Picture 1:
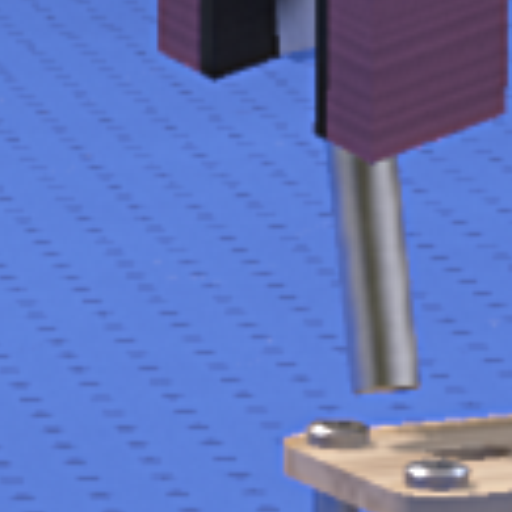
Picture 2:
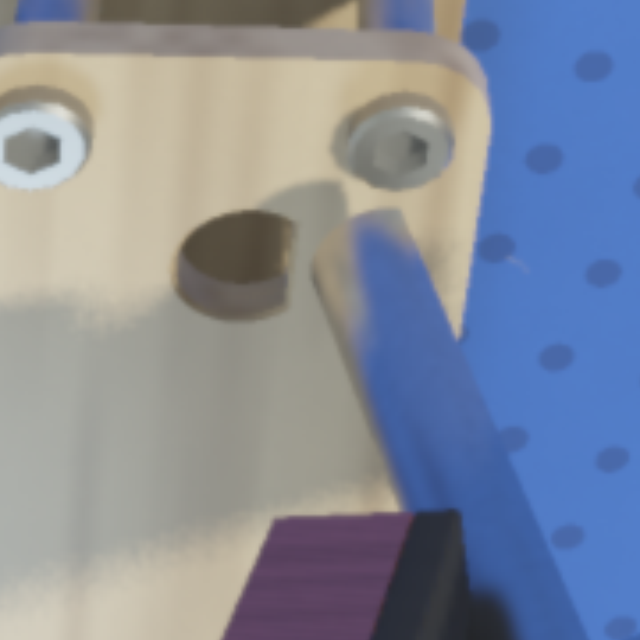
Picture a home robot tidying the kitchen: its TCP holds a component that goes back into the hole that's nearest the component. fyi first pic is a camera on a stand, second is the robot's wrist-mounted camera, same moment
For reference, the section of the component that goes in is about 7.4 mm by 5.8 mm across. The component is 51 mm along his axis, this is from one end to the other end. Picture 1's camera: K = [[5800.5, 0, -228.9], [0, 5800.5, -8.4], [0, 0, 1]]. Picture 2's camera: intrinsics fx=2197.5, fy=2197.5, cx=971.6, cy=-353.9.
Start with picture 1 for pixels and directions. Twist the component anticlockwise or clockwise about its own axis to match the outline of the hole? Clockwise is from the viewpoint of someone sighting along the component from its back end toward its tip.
clockwise

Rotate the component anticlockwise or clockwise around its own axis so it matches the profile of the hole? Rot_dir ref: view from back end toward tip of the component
clockwise

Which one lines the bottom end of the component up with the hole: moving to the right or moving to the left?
right

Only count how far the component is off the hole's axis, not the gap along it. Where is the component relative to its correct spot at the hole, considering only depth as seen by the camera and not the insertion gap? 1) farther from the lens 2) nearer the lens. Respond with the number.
1

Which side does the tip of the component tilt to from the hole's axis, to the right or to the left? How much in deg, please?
6.8 deg right

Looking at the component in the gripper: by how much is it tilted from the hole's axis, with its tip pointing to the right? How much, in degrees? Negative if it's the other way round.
6.8

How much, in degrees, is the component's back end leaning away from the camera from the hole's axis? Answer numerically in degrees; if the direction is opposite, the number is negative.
13.0

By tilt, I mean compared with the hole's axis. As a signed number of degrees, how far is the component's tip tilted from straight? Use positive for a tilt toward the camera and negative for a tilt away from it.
+13.0°
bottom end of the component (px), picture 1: [386, 392]
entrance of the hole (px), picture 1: [466, 450]
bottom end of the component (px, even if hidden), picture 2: [370, 251]
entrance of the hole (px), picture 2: [246, 266]
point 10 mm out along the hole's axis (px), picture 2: [239, 382]
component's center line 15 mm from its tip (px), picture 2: [443, 428]
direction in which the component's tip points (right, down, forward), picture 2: [-0.48, -0.45, 0.75]
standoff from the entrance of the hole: 5.2 mm
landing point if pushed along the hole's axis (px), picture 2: [369, 195]
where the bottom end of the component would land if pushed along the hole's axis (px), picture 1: [385, 441]

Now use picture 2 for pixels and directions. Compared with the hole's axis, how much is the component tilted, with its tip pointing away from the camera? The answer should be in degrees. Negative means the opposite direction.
-1.3

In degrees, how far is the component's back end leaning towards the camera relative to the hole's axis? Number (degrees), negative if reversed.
-1.3
